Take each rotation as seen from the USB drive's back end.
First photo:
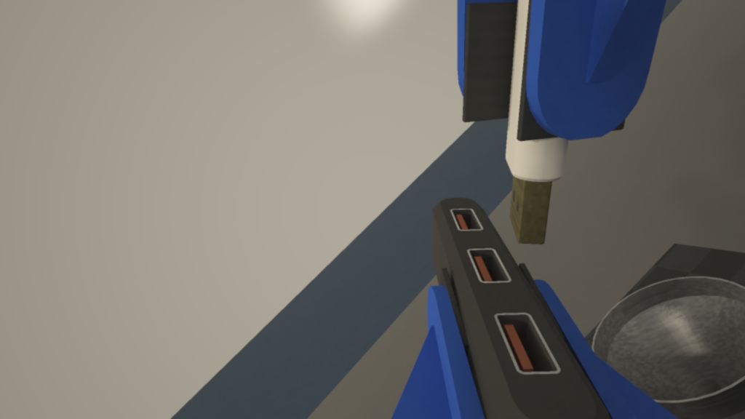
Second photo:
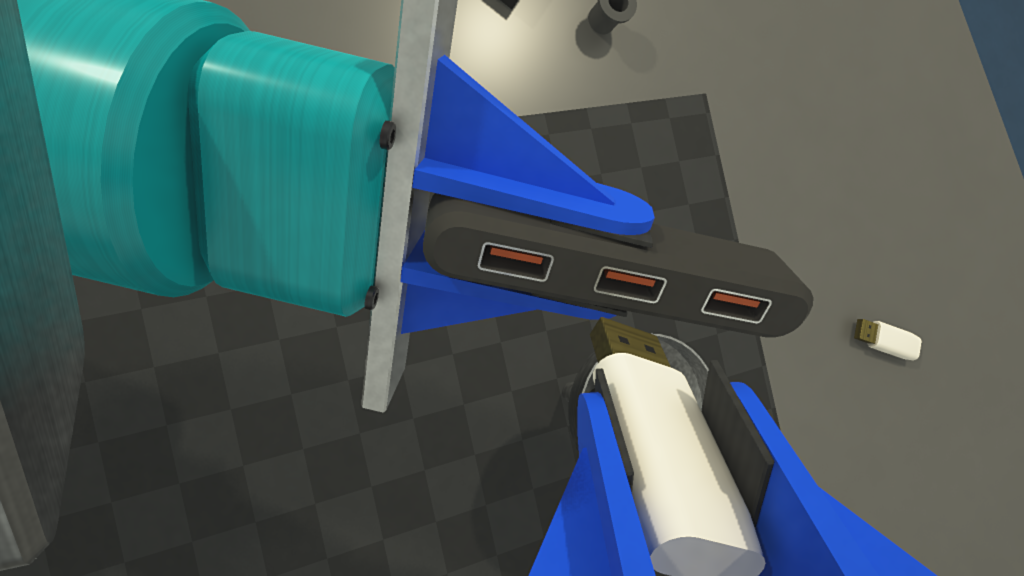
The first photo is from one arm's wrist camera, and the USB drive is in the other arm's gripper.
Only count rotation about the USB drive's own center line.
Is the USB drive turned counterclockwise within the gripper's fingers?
No
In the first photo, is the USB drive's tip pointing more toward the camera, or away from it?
Away
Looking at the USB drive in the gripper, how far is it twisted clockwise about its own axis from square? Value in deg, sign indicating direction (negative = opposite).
27
